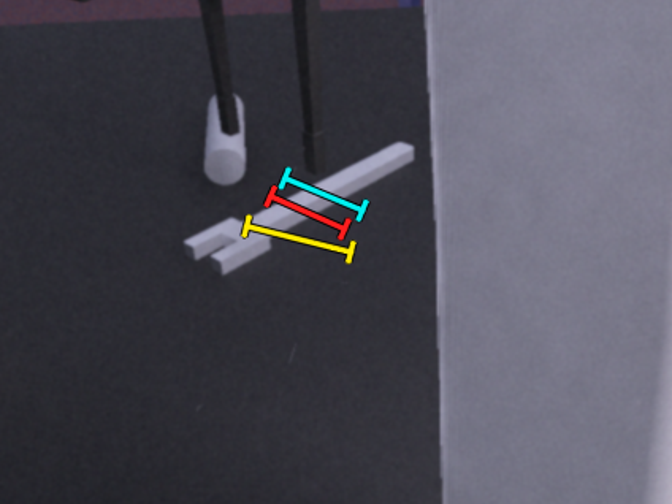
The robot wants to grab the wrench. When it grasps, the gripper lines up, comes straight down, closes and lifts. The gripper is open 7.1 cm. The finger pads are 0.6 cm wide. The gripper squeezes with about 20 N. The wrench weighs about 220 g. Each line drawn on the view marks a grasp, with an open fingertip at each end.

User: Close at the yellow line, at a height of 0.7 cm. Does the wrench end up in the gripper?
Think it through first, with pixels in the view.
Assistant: Open fingertips: (246, 226) and (350, 252)
Way in: a finger hits the wrench at (229, 222).
Answer: No.
